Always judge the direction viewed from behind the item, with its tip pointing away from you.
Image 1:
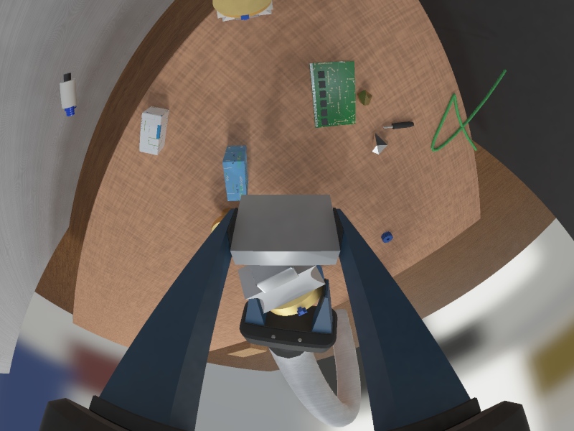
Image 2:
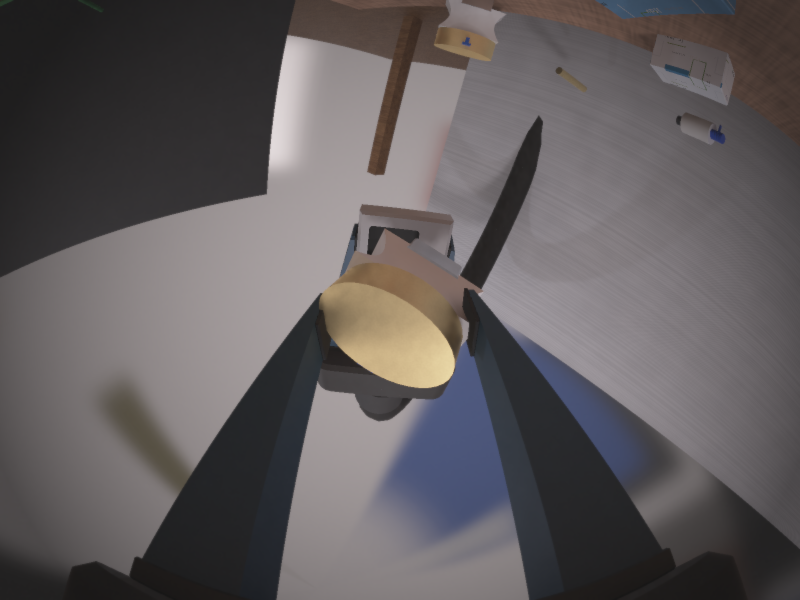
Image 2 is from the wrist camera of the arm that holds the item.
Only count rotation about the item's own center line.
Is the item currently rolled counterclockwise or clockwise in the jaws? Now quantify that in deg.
clockwise, 28°
